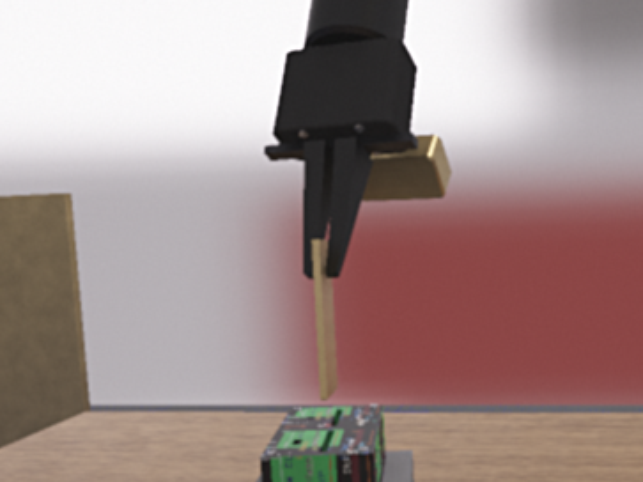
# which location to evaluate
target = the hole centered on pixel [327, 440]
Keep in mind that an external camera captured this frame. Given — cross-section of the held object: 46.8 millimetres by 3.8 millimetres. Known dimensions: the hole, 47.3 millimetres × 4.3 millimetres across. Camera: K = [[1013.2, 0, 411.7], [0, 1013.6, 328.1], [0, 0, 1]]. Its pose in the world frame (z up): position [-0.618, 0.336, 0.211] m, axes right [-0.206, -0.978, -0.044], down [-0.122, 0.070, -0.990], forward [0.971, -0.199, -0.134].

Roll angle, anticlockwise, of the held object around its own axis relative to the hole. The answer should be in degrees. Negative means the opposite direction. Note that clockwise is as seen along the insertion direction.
-1.3
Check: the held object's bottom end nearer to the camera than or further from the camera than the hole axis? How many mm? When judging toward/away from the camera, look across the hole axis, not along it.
Unclear from this view: probably between 14 mm nearer and 3 mm further. I'd look again from closer, or from another side.
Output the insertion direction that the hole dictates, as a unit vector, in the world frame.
[0.00, 0.00, -1.00]
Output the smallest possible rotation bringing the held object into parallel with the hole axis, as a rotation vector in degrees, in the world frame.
[-1, -4, 0]
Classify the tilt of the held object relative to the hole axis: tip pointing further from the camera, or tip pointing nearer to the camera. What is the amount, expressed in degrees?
Nearer, 3.9°
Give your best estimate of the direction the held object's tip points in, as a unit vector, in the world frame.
[-0.07, 0.01, -1.00]
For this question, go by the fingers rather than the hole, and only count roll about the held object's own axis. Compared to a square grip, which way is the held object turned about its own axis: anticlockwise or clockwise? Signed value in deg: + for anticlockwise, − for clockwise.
16.8
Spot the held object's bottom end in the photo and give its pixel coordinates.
(329, 394)
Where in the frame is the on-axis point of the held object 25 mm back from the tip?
(327, 348)
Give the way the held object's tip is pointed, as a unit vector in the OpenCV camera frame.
[0.05, 1.00, 0.07]
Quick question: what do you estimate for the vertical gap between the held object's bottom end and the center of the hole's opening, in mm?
28 mm
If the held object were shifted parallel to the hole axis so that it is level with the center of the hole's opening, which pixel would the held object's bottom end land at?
(332, 443)
